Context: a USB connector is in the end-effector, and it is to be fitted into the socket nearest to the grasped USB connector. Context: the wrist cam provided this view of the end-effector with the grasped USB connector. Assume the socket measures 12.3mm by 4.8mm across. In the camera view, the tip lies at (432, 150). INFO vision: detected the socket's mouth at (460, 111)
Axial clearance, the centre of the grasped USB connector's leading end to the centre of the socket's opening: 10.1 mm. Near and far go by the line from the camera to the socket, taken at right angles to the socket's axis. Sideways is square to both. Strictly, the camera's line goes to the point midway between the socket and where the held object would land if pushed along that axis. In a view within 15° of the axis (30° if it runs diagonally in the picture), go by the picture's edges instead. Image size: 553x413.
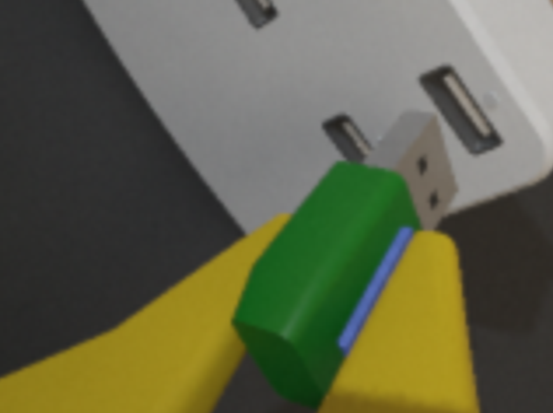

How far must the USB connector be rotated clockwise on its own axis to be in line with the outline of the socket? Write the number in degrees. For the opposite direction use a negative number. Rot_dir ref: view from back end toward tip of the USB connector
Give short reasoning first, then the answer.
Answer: Across its tip, its midline runs from (417, 148) to (448, 152)
Matched to the socket, that would run from (420, 154) to (445, 146)
So it's rolled about 25° clockwise
Answer: -25

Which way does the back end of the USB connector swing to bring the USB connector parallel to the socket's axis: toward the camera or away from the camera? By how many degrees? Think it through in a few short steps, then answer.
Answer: If it were straight, the USB connector would be seen about 43° from end-on
It's seen about 49° from end-on
Its back end leans 49 - 43 = 6° away from the camera, so its tip points toward the camera
Answer: Toward, 6°

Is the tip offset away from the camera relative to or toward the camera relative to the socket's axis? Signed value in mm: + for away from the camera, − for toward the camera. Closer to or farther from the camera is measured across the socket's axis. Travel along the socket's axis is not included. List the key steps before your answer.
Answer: Tip at (432, 150), socket at (460, 111)
Gap along the axis ≈ 10.1 mm
Pushed straight in, it lands at (461, 106)
Its miss has a component of 3.9 px toward the camera
Scale that way ≈ 5.81 px/mm
Offset = 3.9 / 5.81 = 0.7 mm
Answer: -0.7

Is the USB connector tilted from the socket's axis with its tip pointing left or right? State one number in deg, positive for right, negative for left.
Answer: 2
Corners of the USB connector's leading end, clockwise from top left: (405, 107), (437, 111), (459, 190), (428, 185)
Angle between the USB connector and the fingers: 6°
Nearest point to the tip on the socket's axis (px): (432, 154)
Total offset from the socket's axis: 0.7 mm
